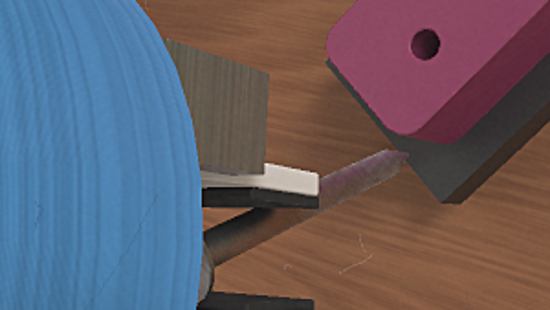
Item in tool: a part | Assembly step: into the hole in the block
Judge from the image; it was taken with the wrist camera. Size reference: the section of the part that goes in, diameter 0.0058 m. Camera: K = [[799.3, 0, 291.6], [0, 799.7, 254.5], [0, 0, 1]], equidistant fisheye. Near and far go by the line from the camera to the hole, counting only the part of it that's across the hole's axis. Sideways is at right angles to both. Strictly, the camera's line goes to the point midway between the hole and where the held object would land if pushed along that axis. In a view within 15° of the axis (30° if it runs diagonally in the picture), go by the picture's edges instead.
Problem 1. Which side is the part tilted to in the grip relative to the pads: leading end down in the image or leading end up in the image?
up
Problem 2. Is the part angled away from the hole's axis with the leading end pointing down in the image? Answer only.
no
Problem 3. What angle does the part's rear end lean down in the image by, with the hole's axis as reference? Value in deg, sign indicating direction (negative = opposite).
16
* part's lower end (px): [407, 154]
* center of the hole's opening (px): [424, 44]
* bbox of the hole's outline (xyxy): [410, 29, 439, 59]
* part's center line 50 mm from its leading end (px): [273, 218]
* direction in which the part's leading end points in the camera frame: [0.57, -0.32, 0.76]
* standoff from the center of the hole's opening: 6.7 mm
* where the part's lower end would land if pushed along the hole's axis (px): [419, 156]
